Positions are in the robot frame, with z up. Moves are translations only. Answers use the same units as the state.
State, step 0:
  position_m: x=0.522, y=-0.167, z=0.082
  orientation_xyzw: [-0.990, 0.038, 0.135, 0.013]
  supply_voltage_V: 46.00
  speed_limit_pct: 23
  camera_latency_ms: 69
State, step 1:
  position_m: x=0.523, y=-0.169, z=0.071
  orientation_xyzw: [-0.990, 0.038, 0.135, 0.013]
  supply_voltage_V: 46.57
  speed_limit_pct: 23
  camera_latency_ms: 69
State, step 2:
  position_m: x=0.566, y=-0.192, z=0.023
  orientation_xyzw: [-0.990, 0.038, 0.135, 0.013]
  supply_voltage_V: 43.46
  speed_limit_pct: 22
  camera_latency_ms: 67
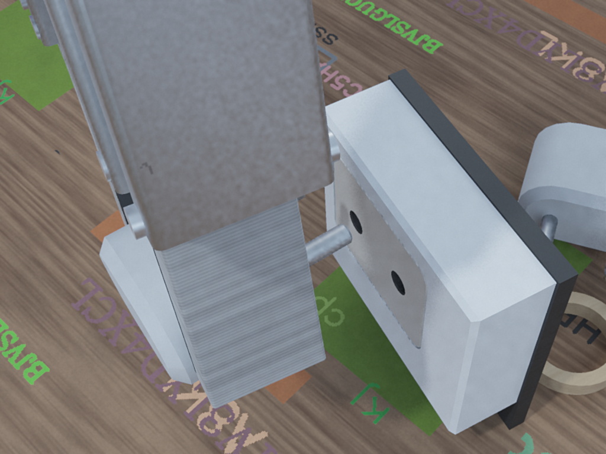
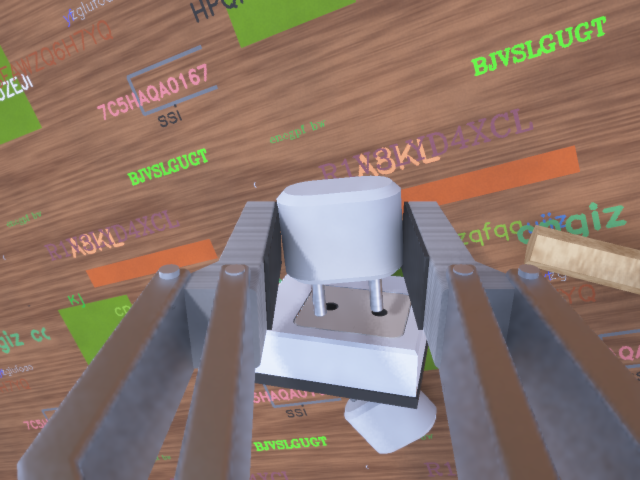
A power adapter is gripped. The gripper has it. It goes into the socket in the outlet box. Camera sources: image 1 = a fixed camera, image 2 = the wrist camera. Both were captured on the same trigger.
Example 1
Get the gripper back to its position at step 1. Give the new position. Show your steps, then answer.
Now at x=0.566, y=-0.192, z=0.023
Move by x=-0.043, y=0.023, z=0.048
x: 0.566 - 0.043 = 0.523
y: -0.192 + 0.023 = -0.169
z: 0.023 + 0.048 = 0.071
Final answer: x=0.523, y=-0.169, z=0.071
